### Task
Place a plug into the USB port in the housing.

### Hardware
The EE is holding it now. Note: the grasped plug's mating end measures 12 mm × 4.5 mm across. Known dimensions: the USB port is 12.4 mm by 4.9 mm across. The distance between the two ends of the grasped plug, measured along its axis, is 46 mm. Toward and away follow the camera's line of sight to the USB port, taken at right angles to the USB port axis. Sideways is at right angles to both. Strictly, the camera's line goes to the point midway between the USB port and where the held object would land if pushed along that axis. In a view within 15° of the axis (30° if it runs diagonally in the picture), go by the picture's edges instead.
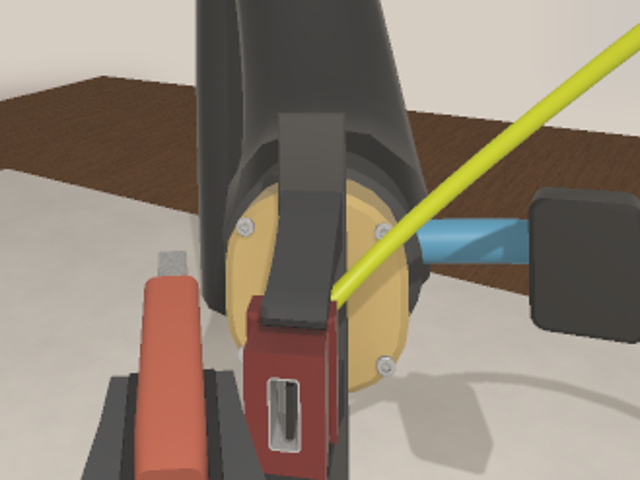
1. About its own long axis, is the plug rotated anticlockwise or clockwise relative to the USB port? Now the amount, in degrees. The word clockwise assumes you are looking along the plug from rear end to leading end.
0.0°
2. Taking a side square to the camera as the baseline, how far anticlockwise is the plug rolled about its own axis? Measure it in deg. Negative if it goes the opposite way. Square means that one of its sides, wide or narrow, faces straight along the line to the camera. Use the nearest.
3.0
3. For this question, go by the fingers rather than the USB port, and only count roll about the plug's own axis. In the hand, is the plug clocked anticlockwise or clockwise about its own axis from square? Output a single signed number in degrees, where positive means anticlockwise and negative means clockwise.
0.0
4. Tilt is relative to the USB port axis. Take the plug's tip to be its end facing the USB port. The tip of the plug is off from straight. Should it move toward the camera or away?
away
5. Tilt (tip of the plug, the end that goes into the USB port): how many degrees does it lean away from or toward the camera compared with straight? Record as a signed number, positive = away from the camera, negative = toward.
-7.9°
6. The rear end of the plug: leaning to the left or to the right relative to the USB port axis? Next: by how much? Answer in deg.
Right, 17.5°
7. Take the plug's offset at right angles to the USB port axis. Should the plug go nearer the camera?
No
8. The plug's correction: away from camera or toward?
Away from the camera.
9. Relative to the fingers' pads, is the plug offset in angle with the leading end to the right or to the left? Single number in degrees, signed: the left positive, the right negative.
0.0
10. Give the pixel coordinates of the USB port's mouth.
(284, 415)
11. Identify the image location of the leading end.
(174, 282)
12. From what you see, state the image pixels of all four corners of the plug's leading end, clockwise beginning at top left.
(158, 251), (186, 249), (189, 313), (162, 315)
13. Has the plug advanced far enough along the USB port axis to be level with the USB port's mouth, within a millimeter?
No
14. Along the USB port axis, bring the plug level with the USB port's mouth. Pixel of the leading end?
(190, 259)
